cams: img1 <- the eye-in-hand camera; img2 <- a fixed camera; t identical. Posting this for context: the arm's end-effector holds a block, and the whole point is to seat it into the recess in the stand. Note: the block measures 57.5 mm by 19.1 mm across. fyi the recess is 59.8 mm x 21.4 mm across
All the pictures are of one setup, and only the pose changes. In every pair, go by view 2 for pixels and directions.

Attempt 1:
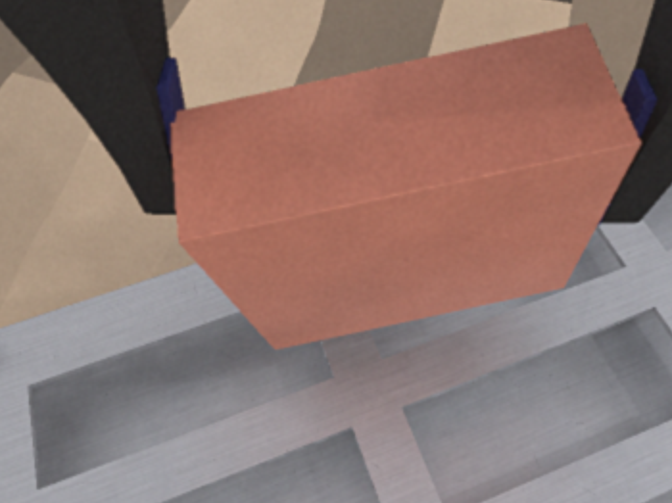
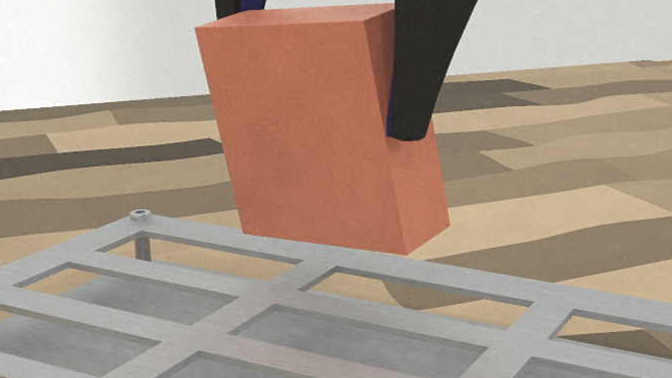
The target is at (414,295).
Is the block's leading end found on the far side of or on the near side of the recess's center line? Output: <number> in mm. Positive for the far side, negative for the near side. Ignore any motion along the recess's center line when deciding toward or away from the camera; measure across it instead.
8.1
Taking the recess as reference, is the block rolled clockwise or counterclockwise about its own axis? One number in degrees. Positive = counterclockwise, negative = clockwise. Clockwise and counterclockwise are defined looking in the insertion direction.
-11

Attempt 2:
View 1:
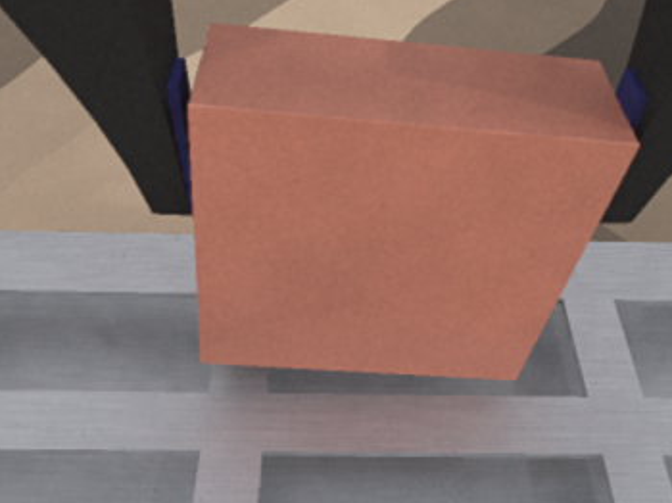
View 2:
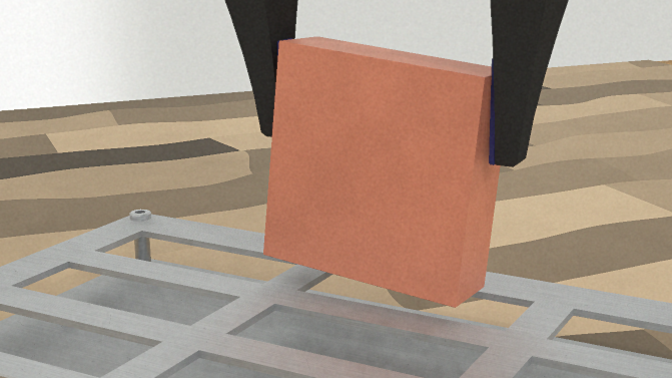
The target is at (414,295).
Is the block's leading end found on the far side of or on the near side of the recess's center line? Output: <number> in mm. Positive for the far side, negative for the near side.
6.2
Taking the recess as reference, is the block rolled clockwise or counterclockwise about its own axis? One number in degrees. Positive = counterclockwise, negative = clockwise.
0

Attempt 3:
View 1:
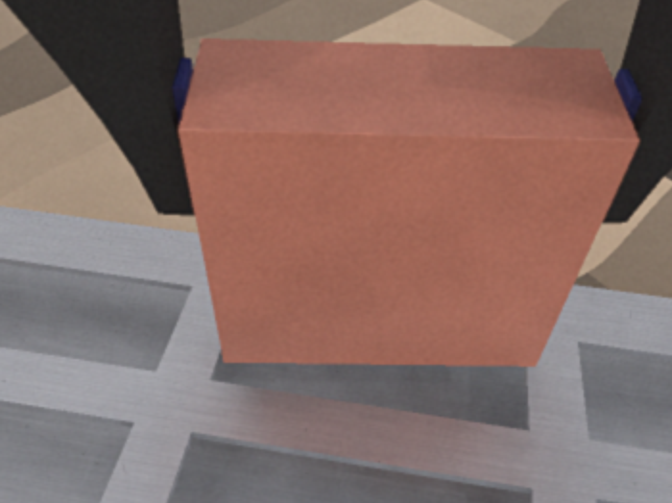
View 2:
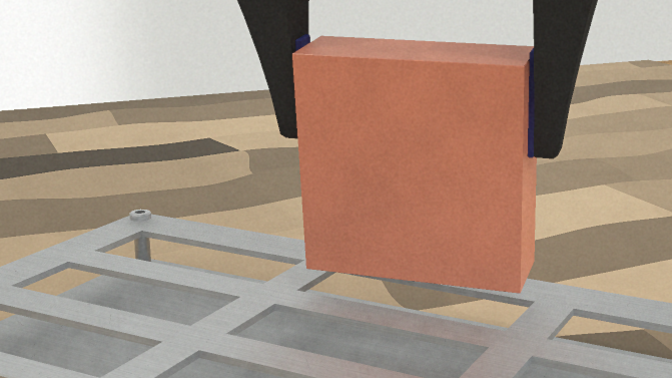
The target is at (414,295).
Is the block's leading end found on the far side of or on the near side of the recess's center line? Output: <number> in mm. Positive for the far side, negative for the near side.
2.8
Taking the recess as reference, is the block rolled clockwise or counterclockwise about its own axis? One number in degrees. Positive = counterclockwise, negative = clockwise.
9

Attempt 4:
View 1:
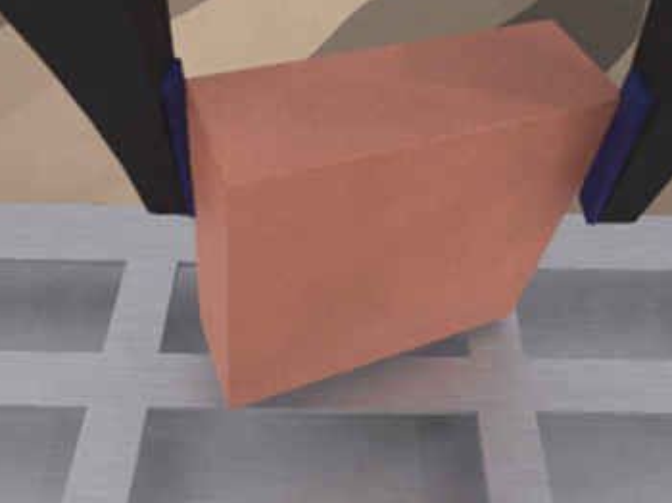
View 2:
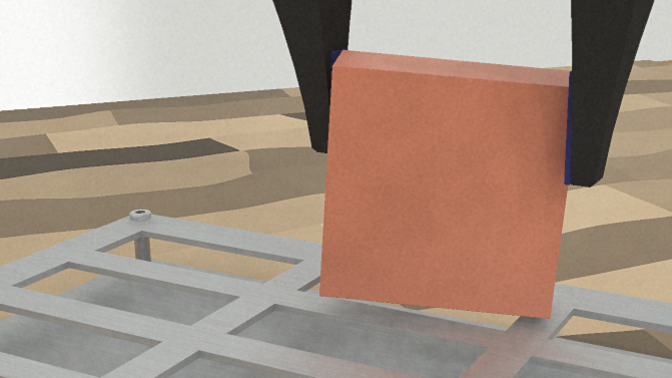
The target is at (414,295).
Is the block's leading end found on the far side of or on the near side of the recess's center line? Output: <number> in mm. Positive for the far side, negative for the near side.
-7.9
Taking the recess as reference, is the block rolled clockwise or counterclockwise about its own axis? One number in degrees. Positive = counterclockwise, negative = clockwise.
23

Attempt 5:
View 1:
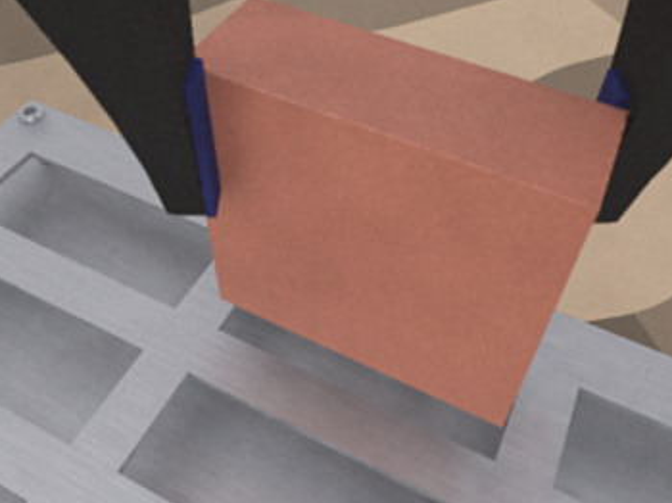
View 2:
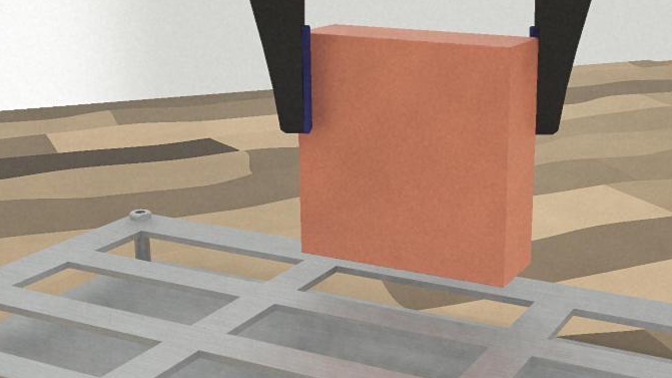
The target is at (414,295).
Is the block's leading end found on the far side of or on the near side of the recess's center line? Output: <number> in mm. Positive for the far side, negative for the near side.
0.0
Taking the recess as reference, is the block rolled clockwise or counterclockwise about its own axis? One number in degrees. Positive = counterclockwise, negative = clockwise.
0

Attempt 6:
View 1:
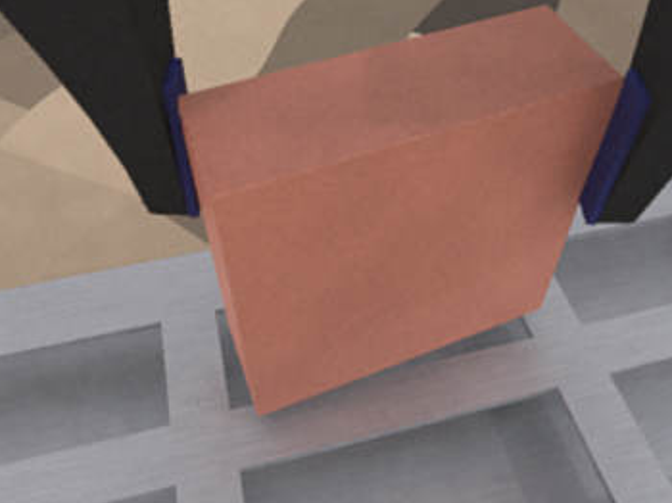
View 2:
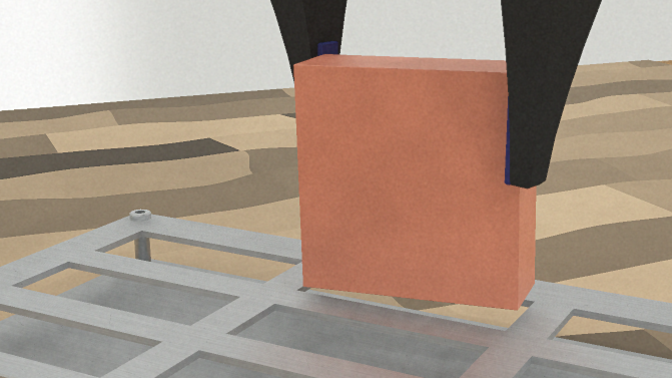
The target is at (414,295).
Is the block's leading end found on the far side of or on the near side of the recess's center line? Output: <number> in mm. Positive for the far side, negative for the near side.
-2.4
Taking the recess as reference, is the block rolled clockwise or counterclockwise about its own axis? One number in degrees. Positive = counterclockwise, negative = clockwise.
7
